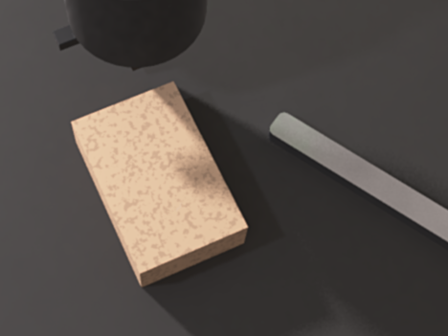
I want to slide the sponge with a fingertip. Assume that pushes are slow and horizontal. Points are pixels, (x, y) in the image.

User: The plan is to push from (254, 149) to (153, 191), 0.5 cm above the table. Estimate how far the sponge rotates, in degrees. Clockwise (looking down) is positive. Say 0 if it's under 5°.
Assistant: 0
